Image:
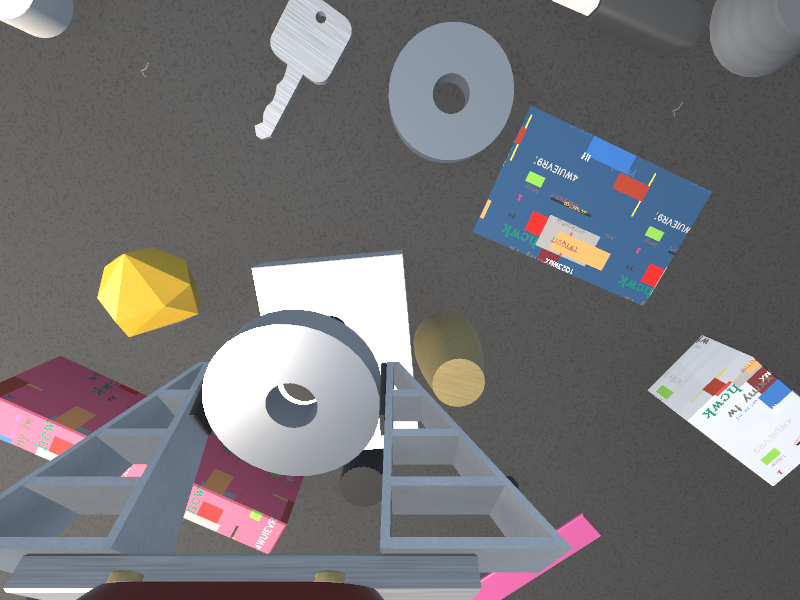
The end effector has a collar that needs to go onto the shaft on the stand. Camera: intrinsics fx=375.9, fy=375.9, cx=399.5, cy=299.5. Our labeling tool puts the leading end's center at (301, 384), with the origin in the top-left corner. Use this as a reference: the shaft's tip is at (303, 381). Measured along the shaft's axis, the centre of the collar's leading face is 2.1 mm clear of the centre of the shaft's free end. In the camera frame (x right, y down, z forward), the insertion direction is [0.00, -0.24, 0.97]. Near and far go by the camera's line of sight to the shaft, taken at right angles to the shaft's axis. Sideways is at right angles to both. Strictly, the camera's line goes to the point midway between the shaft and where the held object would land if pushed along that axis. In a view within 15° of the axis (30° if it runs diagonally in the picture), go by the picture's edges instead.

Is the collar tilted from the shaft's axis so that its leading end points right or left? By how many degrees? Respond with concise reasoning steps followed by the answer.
Leading end at (301, 384)
10 mm back along its center line: (292, 404)
If it were straight, that would be at (291, 401)
The difference has a component of 1.6 px right
At about 3.79 px/mm, that's 1.6 / 3.79 = 0.4 mm
Its back end leans asin(0.4 / 10) = 2° that way, so its leading end points left
So: 2 degrees left

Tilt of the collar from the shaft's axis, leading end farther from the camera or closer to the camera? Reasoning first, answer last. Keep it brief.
If it were straight, the collar would be seen about 30° from end-on
It's seen about 34° from end-on
Its back end leans 34 - 30 = 4° farther from the camera, so its leading end points closer to the camera
So: Closer

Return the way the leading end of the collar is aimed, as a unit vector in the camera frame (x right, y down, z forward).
[0.00, -0.32, 0.95]

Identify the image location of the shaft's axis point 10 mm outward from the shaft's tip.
(294, 398)

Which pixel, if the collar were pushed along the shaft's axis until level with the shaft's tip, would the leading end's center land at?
(303, 381)
